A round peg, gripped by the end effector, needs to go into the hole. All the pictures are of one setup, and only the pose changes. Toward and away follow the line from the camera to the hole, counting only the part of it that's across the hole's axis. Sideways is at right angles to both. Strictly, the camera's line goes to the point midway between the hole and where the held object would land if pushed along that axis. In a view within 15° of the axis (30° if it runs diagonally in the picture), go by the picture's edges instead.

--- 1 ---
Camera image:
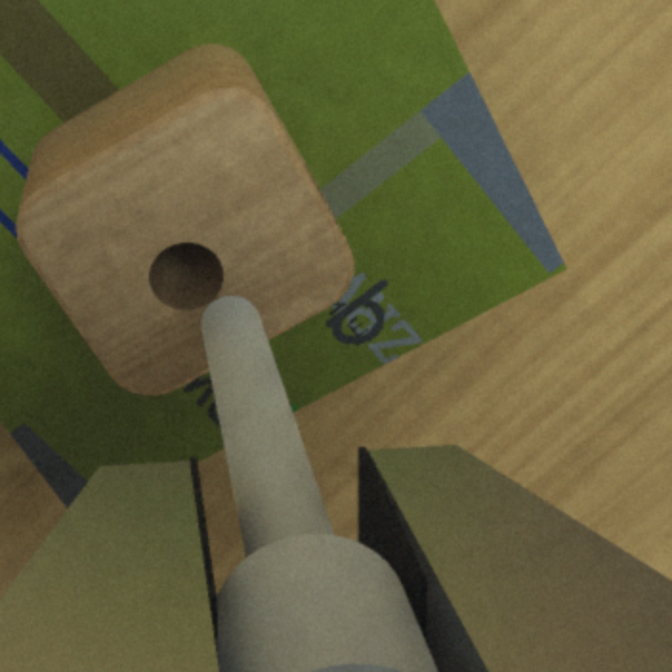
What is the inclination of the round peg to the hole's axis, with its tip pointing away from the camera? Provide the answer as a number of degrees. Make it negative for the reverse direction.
5.4
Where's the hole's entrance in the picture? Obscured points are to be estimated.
(186, 276)
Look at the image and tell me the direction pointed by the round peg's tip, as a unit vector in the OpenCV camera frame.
[-0.04, -0.28, 0.96]

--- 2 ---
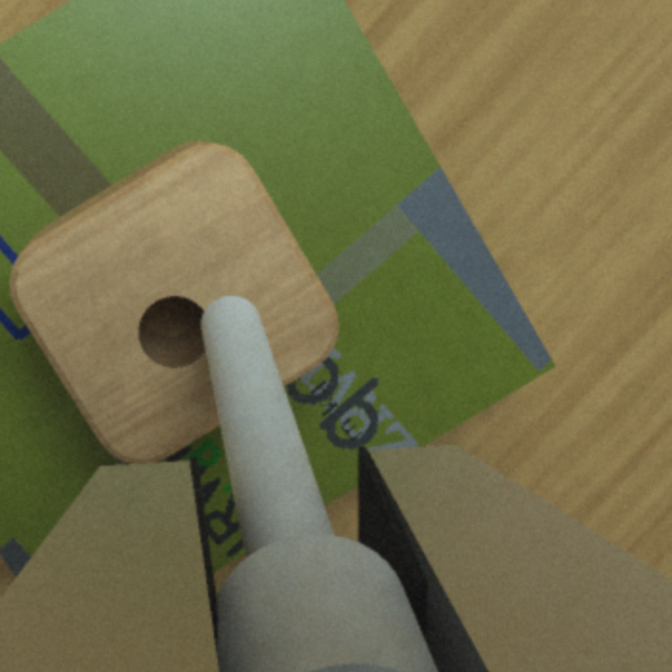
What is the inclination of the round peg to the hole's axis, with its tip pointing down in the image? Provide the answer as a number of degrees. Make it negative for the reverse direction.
-11.0
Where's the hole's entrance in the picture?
(174, 332)
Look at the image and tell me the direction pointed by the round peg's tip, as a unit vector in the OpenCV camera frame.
[-0.04, -0.28, 0.96]

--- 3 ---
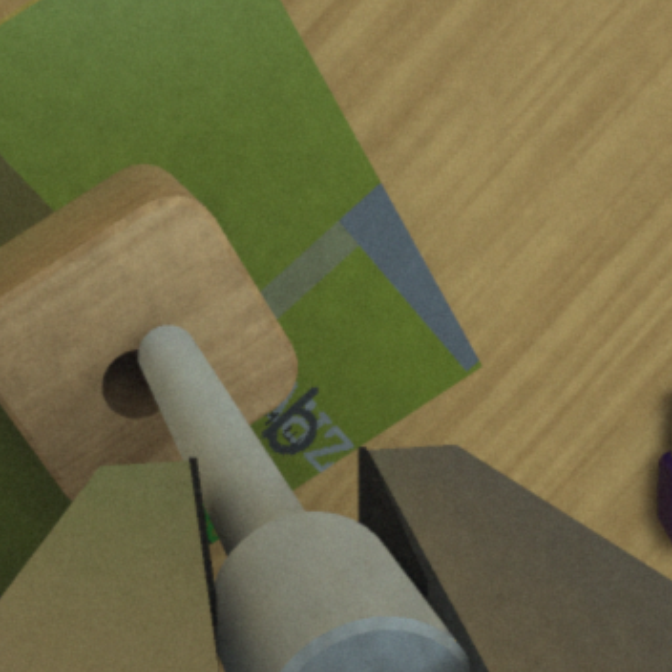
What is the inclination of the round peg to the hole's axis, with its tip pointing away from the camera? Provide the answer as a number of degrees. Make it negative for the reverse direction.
1.5
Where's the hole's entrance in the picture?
(138, 384)
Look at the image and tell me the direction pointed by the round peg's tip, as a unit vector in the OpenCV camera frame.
[-0.17, -0.19, 0.97]
